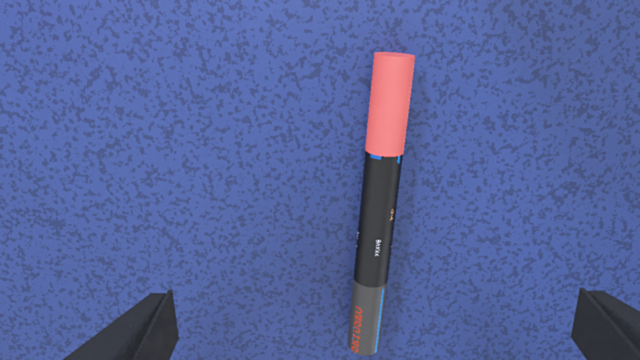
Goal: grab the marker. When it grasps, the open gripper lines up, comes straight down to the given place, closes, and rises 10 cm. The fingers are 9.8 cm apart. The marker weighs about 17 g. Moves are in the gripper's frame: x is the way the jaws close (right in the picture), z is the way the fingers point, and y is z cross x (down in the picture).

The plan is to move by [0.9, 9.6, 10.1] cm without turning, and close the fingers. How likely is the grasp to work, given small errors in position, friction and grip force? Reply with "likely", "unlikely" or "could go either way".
could go either way

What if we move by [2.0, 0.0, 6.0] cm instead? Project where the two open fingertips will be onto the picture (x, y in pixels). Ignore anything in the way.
[279, 214] and [554, 212]

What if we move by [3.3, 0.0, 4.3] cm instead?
[312, 235] and [615, 232]

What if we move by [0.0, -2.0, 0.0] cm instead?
[166, 243] and [587, 240]

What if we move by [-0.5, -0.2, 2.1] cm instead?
[178, 265] and [523, 262]

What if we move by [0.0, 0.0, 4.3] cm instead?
[213, 236] and [513, 233]
